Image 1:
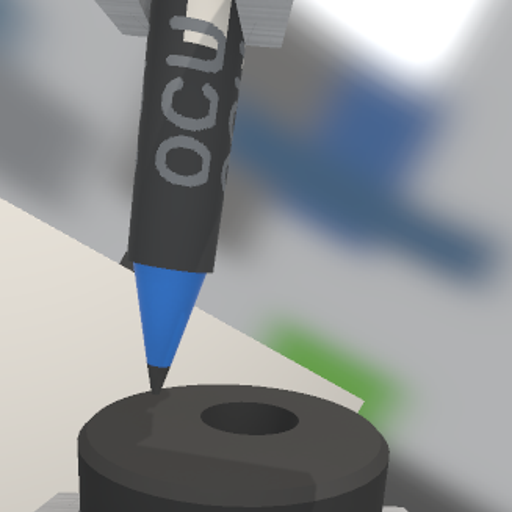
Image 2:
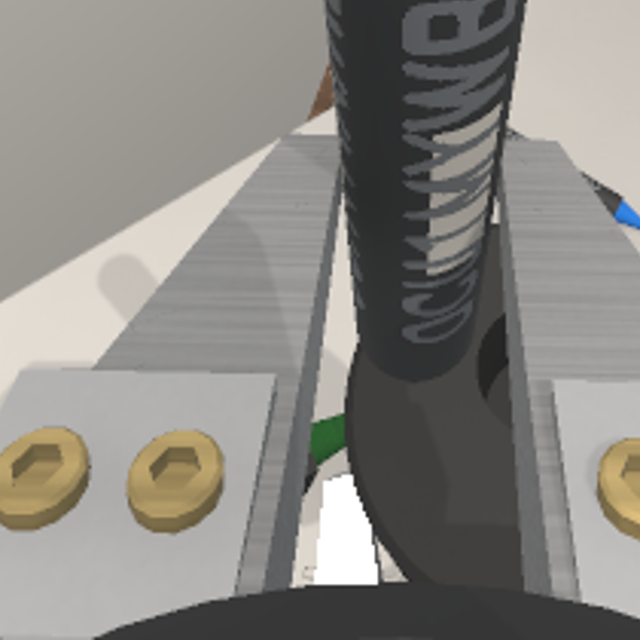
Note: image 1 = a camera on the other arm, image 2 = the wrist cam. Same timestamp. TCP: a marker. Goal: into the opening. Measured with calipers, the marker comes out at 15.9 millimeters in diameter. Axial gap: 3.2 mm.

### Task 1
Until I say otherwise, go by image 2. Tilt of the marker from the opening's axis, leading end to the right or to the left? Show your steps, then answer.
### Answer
Leading end at [414, 378]
50 mm back along its center line: [418, 235]
If it were straight, that would be at [365, 235]
The difference has a component of 52.5 px to the right
At about 8.88 px/mm, that's 52.5 / 8.88 = 5.9 mm
Its tail end leans asin(5.9 / 50) = 7° that way, so its leading end points to the left
So: Left
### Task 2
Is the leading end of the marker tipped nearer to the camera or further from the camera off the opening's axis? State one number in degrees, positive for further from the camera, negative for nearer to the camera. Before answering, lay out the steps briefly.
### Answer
Leading end at [414, 378]
50 mm back along its center line: [418, 235]
If it were straight, that would be at [365, 235]
The difference has a component of 9.4 px nearer to the camera
At about 8.48 px/mm, that's 9.4 / 8.48 = 1.1 mm
Its tail end leans asin(1.1 / 50) = 1° that way, so its leading end points further from the camera
So: 1
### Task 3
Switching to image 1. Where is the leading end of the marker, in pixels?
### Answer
[155, 393]
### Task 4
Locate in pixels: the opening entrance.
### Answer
[249, 416]
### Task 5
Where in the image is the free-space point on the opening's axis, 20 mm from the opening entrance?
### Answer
[254, 314]
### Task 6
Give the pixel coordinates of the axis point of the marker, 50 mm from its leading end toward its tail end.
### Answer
[188, 118]
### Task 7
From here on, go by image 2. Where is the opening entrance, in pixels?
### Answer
[538, 367]
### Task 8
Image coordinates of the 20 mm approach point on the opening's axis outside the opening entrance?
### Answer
[536, 320]
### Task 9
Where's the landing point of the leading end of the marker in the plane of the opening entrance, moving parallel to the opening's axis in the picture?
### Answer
[416, 384]
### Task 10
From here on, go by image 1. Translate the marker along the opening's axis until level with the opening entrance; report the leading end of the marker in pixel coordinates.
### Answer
[155, 408]
